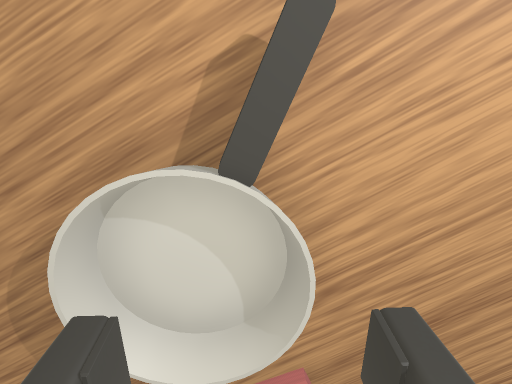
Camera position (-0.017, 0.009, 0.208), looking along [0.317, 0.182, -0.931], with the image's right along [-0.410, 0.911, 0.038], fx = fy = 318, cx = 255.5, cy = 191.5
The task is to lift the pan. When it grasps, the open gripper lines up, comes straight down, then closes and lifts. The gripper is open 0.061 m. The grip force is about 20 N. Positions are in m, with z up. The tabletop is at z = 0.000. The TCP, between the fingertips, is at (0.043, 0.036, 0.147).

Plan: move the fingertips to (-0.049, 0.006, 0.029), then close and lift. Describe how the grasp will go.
A finger hits the pan on the way in.
